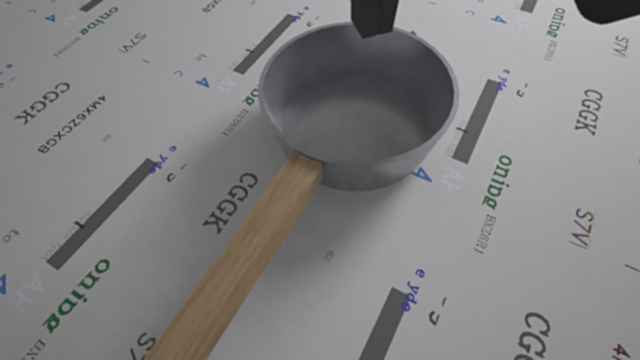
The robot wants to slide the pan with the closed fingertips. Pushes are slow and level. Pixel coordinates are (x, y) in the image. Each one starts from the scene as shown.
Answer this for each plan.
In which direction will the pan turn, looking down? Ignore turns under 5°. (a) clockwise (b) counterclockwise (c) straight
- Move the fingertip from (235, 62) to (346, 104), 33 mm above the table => c
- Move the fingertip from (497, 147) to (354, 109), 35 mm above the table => c
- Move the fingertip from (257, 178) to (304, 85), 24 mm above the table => a
